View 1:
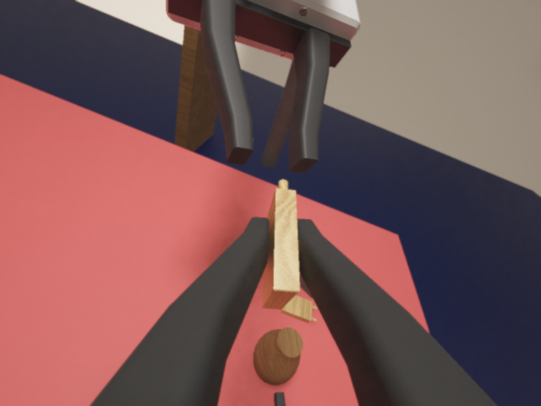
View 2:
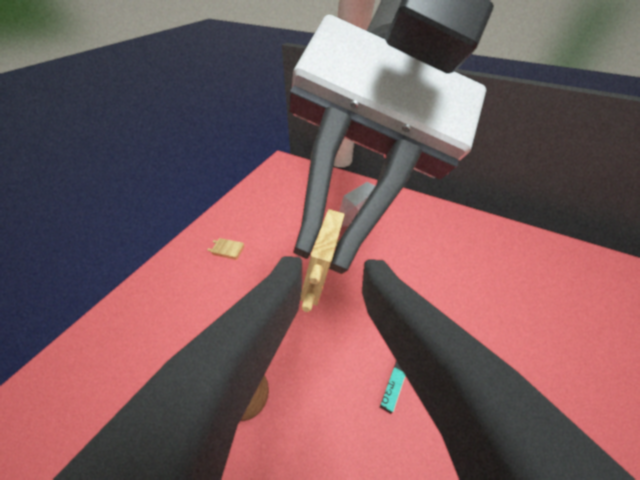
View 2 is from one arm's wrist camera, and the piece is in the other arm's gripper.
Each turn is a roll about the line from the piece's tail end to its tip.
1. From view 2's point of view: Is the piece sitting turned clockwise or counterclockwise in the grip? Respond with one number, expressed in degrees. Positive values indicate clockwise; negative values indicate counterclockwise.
-8
